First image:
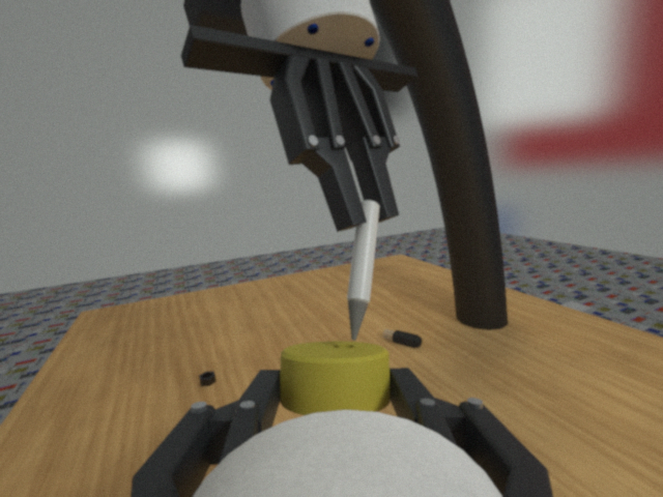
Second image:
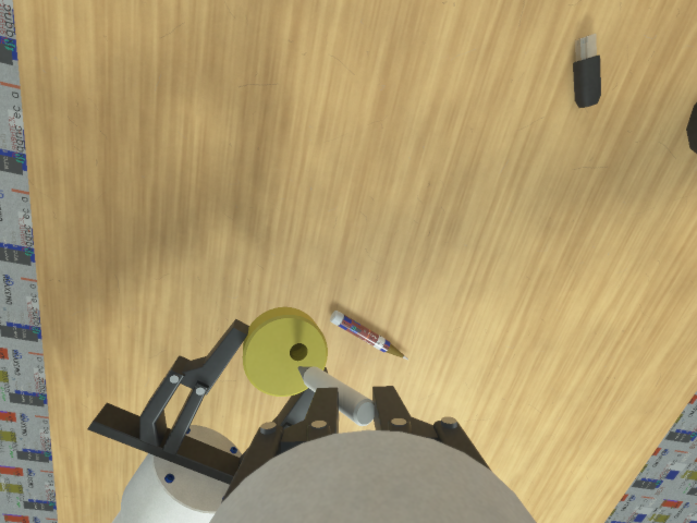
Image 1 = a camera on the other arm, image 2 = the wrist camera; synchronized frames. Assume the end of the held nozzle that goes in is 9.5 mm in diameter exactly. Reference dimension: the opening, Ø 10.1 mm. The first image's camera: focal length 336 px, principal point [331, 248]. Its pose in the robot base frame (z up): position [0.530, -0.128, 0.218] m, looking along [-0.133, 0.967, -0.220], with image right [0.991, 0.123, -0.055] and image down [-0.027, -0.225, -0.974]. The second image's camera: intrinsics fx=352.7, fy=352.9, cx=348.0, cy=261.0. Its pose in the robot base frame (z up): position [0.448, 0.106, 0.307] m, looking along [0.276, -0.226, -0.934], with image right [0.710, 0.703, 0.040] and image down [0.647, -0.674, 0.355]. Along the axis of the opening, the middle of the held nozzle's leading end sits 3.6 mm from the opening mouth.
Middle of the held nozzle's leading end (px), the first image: [353, 340]
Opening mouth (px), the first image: [343, 346]
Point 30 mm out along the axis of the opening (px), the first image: [342, 279]
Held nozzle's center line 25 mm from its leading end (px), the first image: [360, 284]
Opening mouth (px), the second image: [298, 352]
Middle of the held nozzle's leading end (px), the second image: [299, 368]
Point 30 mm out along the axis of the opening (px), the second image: [307, 374]
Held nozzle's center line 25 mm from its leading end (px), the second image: [319, 381]
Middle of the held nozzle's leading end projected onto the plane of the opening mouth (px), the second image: [298, 365]
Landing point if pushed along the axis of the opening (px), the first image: [353, 348]
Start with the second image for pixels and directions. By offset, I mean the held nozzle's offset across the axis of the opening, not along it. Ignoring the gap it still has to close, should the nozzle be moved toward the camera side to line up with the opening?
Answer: Yes
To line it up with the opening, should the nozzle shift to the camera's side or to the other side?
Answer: the camera's side
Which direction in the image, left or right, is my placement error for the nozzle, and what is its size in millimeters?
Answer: Left, 3 mm
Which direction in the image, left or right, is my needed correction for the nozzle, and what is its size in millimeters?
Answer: Right, 3 mm
